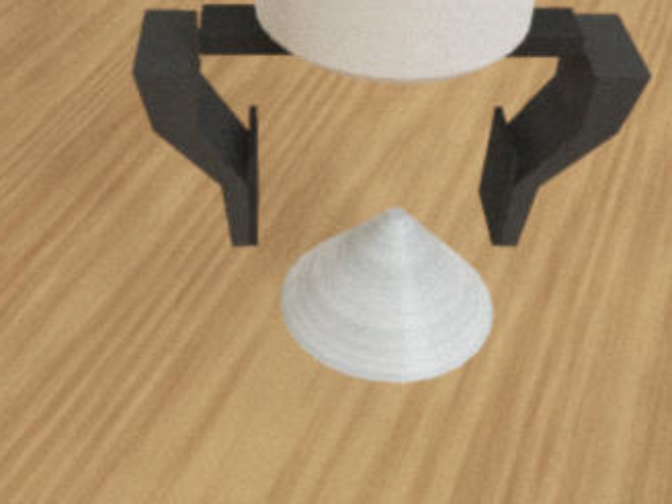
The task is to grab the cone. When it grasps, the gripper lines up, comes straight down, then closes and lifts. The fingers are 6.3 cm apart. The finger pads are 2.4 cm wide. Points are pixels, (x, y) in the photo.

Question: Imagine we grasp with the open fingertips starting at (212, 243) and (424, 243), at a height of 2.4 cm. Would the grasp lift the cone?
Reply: No.
